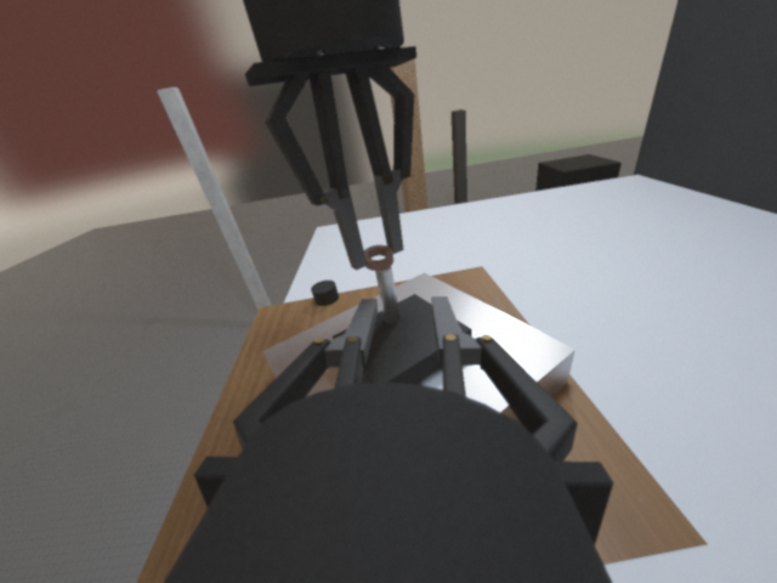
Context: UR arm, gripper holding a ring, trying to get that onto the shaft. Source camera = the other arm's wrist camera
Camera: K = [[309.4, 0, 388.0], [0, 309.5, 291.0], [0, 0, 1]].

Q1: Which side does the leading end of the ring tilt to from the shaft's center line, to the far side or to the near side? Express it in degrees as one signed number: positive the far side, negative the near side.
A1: 11.6
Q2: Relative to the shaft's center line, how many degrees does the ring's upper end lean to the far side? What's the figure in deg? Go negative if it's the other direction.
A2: -11.6
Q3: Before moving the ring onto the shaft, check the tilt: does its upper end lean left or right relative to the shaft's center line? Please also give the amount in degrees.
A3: Right, 3.9°
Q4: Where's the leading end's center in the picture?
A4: (378, 261)
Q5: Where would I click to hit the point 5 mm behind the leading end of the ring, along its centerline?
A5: (378, 256)
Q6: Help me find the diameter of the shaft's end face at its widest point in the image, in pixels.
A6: 17 px
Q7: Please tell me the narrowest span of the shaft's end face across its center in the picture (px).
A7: 8 px
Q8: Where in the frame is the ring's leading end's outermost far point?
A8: (377, 252)
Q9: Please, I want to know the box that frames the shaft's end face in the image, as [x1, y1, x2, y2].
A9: [374, 263, 391, 272]
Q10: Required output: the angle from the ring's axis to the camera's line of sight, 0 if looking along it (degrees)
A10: 52.5°
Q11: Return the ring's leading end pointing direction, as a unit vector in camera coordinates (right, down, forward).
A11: [0.06, 0.73, 0.68]
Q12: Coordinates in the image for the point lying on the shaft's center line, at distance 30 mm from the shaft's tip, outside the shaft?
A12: (376, 231)
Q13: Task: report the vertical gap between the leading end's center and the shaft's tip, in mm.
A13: 6.9 mm
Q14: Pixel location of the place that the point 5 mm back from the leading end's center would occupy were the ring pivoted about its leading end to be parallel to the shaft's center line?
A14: (377, 255)
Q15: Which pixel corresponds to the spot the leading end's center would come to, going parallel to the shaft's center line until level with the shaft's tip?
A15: (380, 269)
